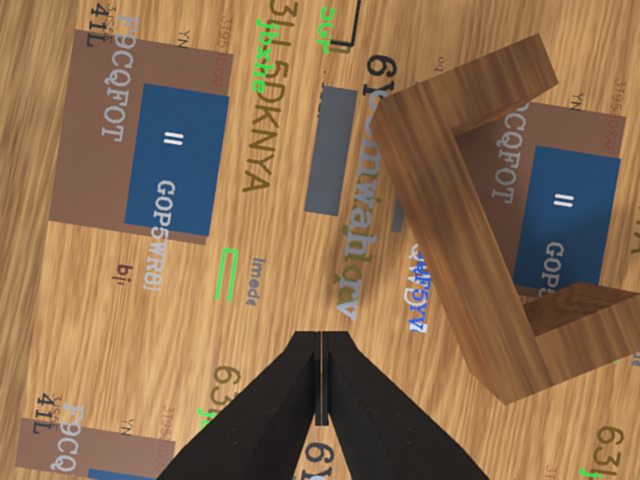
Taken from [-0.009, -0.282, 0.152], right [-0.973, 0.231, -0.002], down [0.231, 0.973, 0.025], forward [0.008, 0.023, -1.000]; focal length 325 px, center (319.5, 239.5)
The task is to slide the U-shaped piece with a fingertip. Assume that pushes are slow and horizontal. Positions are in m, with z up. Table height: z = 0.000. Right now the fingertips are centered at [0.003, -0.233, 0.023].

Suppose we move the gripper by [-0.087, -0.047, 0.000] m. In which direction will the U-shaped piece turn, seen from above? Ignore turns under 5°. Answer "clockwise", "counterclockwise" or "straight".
clockwise

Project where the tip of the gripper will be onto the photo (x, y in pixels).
[508, 193]

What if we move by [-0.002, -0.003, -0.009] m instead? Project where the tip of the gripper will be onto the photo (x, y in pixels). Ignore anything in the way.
[325, 342]

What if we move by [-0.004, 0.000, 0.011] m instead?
[331, 367]

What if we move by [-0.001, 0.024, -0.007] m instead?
[337, 406]

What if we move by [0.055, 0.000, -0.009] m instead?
[197, 378]
